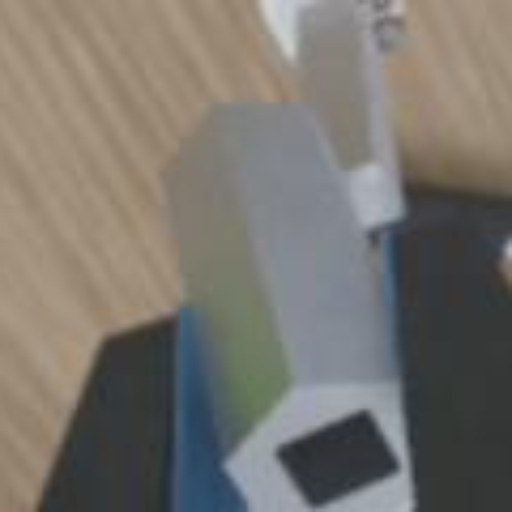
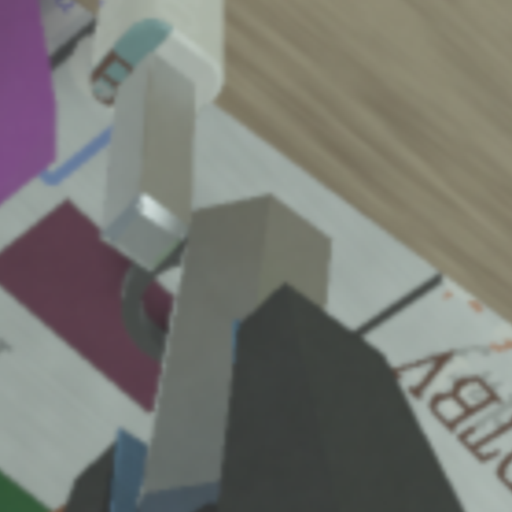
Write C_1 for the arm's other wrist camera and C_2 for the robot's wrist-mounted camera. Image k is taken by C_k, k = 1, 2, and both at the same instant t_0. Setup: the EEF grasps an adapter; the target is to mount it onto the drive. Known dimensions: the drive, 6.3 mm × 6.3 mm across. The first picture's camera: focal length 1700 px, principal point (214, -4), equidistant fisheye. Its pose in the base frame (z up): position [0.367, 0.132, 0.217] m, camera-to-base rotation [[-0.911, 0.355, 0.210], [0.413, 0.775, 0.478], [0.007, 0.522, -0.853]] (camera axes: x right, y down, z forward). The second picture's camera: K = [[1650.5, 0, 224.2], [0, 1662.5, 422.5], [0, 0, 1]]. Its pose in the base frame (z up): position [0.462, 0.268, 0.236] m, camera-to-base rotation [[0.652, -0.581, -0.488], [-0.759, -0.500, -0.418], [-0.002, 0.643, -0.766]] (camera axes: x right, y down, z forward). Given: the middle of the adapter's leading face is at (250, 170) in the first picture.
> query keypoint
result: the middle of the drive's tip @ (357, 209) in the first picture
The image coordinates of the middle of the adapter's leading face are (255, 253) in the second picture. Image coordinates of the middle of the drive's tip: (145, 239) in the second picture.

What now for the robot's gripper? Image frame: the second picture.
Swing the adapter's tail end 6° right and 7° toward the camera, pivoting on its leading end. Move the adapter 10.3 mm left. Then guide it straight on.
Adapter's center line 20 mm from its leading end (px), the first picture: (297, 324)
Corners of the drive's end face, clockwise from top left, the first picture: (316, 197), (375, 176), (398, 221), (340, 241)
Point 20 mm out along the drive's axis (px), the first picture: (377, 378)
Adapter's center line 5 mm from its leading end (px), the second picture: (250, 289)
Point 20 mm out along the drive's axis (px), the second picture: (136, 373)
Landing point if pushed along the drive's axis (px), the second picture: (255, 246)
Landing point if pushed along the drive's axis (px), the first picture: (250, 162)
